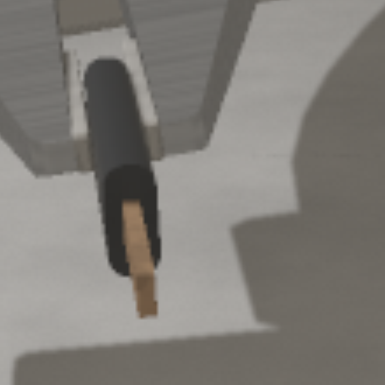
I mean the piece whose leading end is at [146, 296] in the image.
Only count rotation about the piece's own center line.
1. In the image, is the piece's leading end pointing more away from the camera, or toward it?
toward
